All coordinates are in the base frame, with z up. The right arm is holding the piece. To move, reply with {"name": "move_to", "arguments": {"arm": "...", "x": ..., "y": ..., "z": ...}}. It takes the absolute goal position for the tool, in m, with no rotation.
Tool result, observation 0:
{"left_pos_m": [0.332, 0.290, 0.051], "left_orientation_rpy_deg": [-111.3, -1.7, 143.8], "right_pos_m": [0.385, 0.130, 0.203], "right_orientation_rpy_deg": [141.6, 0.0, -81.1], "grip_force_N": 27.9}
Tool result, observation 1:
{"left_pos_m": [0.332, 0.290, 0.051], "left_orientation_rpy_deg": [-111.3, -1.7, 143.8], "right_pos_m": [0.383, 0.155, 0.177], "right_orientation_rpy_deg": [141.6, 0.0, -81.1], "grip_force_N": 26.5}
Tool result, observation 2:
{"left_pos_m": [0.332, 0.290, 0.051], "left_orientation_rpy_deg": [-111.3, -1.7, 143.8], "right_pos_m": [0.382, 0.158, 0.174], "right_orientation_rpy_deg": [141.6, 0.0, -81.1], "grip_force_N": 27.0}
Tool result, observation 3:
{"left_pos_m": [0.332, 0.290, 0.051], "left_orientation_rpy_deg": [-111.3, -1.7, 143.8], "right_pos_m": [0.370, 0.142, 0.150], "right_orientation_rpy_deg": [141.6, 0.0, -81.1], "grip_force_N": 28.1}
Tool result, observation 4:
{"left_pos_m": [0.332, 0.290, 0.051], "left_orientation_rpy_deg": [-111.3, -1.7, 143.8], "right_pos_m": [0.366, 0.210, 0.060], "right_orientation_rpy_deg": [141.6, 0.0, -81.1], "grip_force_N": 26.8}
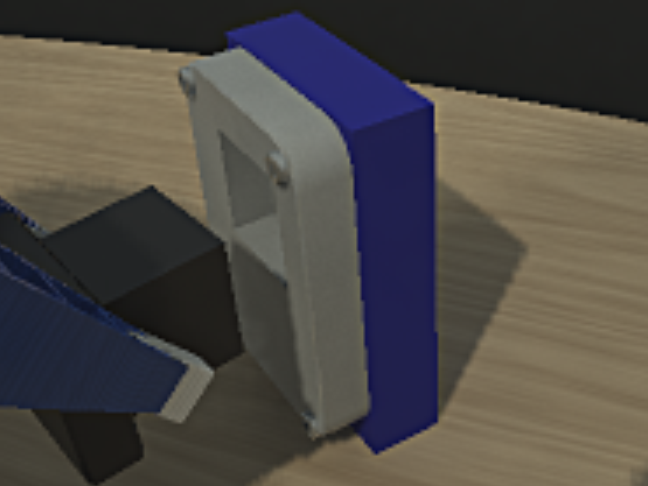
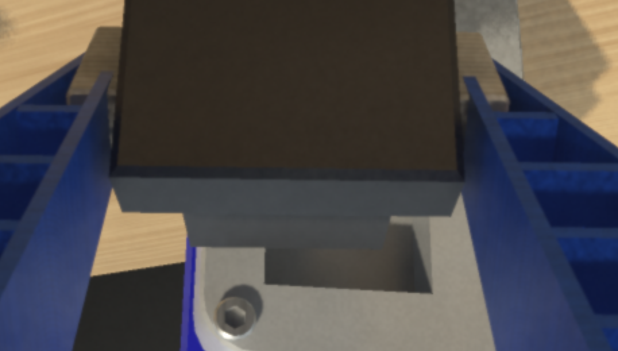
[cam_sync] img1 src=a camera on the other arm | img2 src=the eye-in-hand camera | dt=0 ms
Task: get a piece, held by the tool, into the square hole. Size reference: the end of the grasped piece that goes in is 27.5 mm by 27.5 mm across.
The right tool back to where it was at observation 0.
{"name": "move_to", "arguments": {"arm": "right", "x": 0.385, "y": 0.130, "z": 0.203}}
